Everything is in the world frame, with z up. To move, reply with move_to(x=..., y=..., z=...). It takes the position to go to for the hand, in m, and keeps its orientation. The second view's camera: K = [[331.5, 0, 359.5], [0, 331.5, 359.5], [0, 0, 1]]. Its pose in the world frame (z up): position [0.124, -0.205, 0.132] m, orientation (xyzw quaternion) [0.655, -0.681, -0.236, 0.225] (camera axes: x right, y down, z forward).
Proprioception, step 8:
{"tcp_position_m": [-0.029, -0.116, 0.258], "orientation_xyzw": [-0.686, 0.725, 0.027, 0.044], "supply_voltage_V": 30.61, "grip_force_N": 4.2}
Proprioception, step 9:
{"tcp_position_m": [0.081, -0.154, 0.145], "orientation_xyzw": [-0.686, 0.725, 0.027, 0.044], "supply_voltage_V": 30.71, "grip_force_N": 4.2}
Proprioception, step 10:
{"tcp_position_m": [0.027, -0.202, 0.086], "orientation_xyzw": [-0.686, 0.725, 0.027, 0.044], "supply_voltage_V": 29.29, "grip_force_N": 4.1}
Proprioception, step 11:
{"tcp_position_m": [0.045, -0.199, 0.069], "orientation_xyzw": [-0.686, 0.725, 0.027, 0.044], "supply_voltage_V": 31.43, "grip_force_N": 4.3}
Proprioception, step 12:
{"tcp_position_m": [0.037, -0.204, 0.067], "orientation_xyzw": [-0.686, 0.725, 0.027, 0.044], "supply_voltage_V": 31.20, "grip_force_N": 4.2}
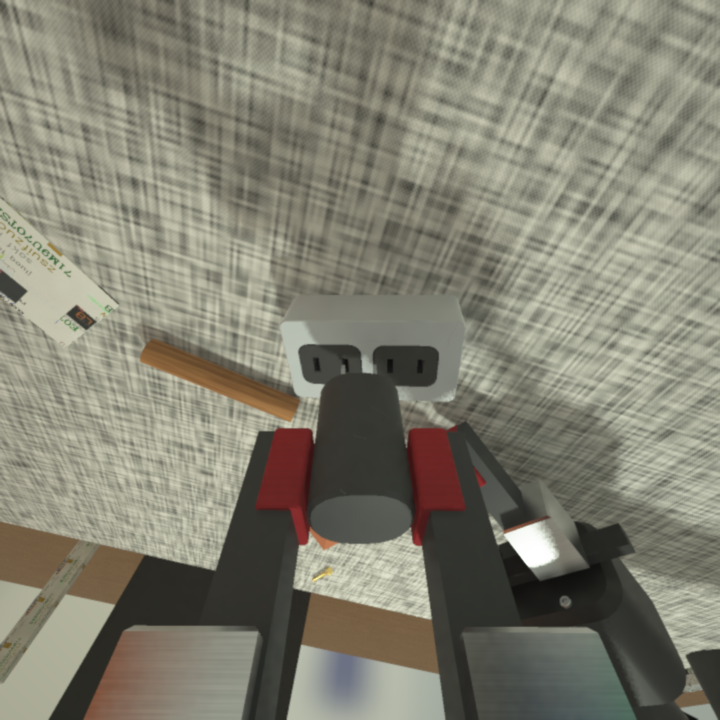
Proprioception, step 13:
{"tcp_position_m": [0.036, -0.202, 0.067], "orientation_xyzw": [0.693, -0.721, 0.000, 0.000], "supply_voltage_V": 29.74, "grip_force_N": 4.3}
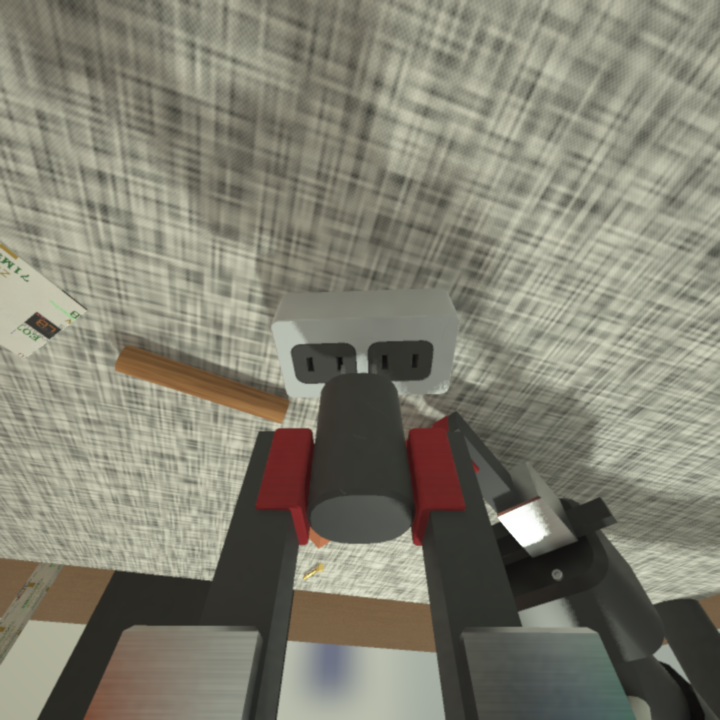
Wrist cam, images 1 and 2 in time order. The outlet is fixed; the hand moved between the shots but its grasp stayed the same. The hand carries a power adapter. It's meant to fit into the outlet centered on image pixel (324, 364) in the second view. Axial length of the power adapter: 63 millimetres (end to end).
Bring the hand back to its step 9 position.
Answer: move_to(x=0.081, y=-0.154, z=0.145)

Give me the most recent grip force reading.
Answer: 4.3 N
